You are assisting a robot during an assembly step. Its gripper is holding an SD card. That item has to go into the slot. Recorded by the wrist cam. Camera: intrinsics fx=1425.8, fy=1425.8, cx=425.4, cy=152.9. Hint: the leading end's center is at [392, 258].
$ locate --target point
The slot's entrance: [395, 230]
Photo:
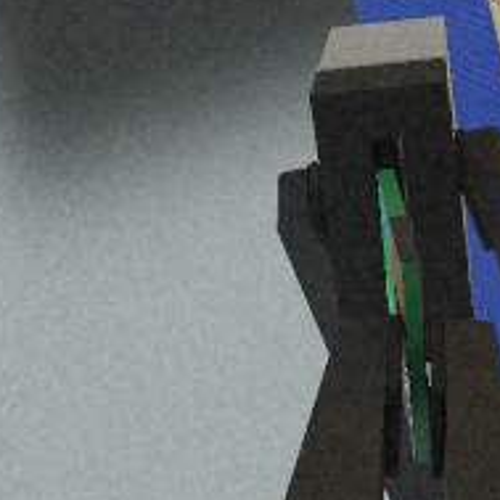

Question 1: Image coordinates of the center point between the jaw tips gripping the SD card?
[416, 355]

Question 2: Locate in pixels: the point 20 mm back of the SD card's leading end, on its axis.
[407, 319]

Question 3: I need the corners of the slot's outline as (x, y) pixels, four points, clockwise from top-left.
[370, 142], [397, 139], [419, 315], [393, 317]

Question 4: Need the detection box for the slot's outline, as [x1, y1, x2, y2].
[370, 139, 419, 317]

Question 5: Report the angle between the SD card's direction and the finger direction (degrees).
7 degrees

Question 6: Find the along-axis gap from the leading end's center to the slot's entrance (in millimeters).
12 mm

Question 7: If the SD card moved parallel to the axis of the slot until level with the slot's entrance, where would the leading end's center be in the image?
[394, 227]

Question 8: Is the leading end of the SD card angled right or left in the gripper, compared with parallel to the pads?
left

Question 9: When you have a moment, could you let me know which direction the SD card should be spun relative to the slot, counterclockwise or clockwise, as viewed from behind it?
Counterclockwise

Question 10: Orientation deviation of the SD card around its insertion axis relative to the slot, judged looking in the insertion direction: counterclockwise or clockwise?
clockwise

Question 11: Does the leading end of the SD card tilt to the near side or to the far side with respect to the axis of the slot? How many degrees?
far side, 1 degree

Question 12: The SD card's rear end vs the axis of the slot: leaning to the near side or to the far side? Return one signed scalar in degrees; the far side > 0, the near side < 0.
-1

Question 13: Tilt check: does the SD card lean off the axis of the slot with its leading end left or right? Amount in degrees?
left, 6 degrees

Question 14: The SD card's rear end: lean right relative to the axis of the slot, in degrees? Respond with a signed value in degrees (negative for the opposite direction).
6

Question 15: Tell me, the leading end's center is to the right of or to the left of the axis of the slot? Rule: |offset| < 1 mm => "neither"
neither

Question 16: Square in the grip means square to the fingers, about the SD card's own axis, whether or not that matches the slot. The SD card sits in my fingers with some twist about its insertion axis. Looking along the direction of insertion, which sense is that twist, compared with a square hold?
Counterclockwise
